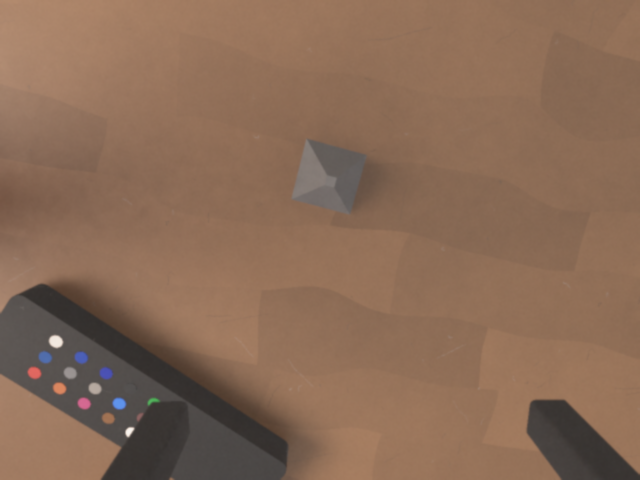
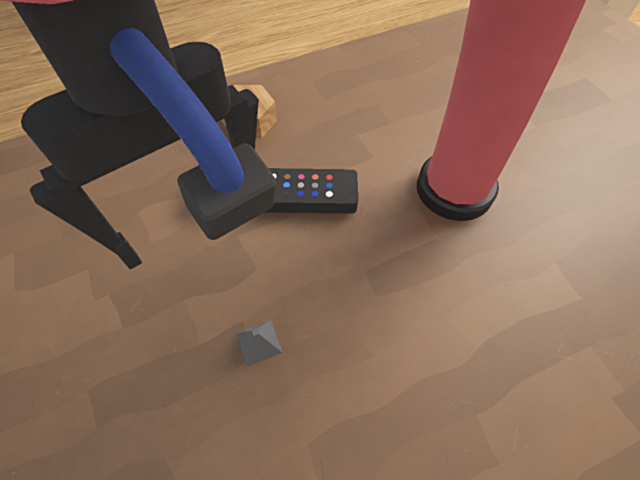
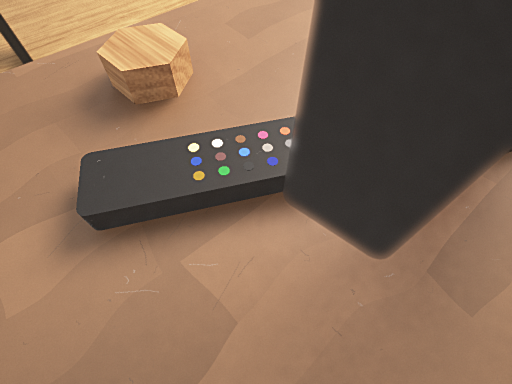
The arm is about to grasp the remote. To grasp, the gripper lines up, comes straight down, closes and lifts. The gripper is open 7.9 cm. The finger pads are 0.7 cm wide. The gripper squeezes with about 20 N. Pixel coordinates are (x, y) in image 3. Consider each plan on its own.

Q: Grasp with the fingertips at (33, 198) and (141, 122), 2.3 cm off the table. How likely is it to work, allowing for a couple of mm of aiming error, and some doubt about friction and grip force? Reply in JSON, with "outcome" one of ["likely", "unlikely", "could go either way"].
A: {"outcome": "unlikely"}

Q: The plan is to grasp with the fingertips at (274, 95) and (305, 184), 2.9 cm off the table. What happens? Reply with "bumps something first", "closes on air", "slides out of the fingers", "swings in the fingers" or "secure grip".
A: closes on air

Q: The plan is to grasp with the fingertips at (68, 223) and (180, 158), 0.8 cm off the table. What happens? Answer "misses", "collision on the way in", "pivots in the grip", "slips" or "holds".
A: collision on the way in

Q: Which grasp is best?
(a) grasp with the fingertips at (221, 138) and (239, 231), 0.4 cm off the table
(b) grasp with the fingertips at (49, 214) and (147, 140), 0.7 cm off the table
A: (a)

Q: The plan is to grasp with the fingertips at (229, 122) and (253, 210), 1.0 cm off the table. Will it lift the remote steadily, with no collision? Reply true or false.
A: true

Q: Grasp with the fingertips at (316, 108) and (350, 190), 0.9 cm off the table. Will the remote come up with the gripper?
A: Yes

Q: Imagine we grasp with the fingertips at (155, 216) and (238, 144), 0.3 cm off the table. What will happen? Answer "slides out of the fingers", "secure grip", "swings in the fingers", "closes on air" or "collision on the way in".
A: collision on the way in

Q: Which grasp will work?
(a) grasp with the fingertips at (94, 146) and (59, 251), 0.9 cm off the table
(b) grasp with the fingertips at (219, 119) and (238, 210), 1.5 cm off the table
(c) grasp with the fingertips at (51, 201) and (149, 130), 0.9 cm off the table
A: (b)

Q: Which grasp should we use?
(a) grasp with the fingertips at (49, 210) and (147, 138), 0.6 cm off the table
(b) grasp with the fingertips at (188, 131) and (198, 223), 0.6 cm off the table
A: (b)
